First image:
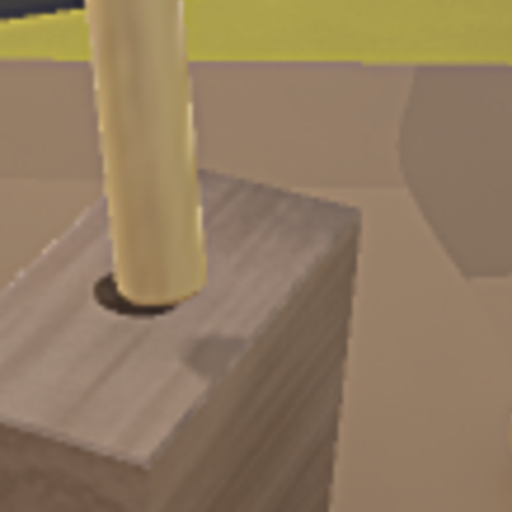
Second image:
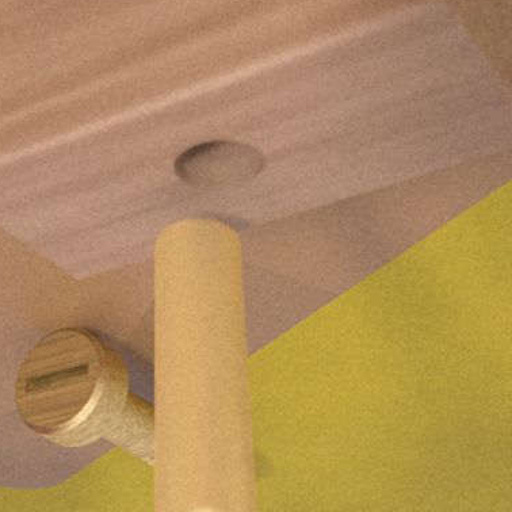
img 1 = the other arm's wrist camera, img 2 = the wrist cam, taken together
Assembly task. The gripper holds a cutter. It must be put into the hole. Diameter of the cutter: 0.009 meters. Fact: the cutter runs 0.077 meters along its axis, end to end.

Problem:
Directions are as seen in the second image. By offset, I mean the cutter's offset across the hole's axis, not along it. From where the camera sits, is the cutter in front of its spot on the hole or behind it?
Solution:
behind
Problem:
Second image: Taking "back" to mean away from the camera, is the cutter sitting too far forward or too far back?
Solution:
too far back
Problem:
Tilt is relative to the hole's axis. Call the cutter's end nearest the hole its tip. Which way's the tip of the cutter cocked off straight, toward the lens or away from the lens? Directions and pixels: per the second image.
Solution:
Away
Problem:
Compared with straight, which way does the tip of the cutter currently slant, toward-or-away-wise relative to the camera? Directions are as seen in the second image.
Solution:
Away from the camera
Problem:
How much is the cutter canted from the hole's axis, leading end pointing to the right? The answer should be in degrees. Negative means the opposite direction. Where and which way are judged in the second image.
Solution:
0.8
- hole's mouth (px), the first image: [138, 292]
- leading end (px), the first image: [163, 292]
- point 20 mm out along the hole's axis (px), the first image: [146, 118]
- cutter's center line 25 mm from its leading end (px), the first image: [138, 47]
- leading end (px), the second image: [197, 240]
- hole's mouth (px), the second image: [219, 165]
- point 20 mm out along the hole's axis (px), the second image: [230, 344]
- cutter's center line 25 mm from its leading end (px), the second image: [203, 446]
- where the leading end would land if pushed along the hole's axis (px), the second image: [195, 202]
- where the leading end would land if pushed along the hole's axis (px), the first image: [160, 331]
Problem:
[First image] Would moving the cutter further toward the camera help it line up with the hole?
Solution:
No
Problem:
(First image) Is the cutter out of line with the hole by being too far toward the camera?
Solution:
Yes
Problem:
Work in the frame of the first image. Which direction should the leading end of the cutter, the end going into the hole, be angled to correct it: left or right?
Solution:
left
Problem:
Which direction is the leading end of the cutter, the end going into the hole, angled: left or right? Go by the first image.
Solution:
right
